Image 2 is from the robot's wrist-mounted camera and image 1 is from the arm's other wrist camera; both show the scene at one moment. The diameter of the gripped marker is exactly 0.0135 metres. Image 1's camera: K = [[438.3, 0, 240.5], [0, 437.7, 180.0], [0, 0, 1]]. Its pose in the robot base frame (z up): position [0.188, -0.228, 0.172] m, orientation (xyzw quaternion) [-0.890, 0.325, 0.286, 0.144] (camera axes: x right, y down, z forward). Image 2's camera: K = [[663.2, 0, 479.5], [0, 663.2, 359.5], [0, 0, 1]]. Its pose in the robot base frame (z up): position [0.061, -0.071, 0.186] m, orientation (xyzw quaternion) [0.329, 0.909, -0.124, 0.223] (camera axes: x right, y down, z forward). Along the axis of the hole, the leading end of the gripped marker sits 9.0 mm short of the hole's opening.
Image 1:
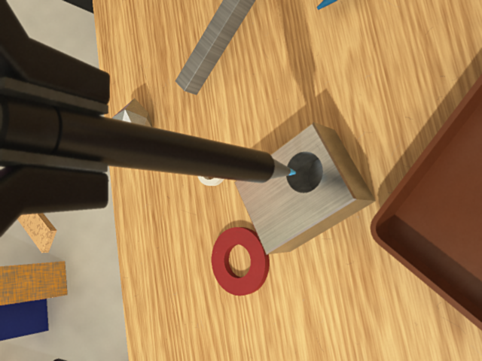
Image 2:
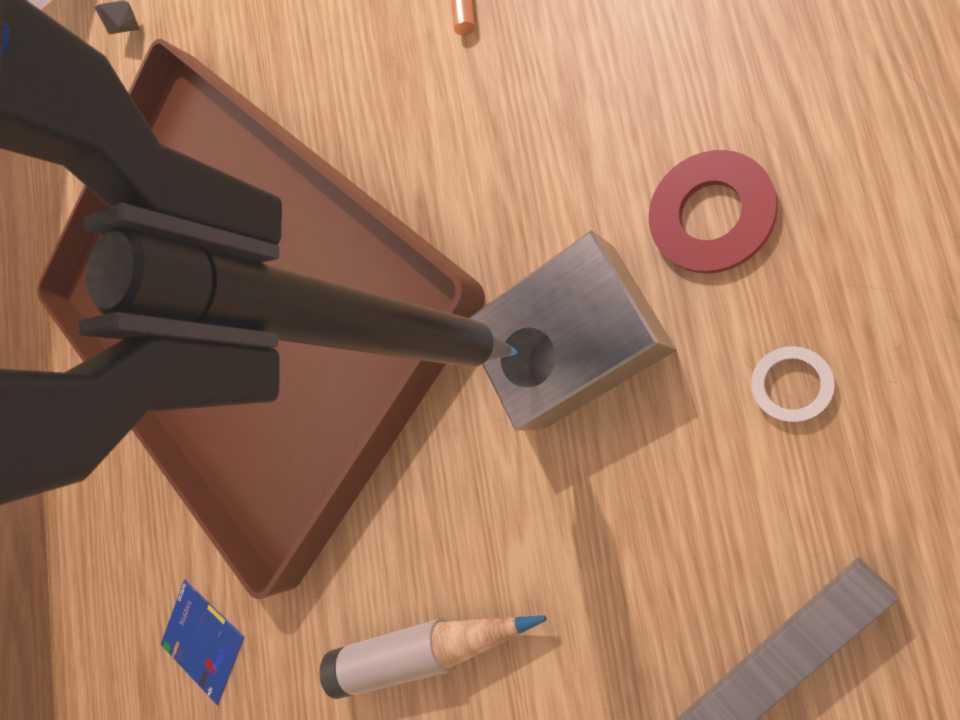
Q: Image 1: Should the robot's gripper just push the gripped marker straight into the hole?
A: Yes. It's lined up and straight, so slide it straight in.
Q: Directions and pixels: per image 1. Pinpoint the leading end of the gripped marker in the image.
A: [294, 172]
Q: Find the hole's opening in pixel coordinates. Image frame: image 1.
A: [303, 172]
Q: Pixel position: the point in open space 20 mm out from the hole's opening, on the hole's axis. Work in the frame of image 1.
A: [282, 168]
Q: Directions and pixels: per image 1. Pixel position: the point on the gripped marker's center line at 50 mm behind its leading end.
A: [227, 161]
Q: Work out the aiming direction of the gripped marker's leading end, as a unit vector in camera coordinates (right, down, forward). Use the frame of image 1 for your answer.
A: [0.60, 0.07, 0.80]
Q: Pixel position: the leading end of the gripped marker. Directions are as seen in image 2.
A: [515, 352]
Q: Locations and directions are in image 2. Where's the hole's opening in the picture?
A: [527, 357]
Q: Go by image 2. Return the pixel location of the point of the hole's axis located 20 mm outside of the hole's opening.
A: [499, 352]
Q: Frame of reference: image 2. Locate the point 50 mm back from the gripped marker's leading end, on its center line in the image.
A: [430, 335]
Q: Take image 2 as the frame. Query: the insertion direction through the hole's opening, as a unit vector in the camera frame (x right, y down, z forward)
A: [0.49, 0.08, 0.87]
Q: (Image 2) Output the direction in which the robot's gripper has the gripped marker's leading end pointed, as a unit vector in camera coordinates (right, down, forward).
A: [0.49, 0.08, 0.87]
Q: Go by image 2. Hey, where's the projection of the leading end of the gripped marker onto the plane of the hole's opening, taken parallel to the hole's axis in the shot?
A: [527, 354]
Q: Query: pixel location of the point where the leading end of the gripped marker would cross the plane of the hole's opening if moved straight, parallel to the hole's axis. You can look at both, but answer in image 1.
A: [303, 174]
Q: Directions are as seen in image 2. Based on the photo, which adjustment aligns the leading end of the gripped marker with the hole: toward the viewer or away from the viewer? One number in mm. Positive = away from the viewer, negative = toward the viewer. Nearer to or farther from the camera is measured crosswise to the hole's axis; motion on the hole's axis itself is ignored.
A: -0.2
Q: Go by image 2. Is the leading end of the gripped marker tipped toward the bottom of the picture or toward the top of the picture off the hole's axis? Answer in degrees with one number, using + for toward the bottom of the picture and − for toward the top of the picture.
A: 0
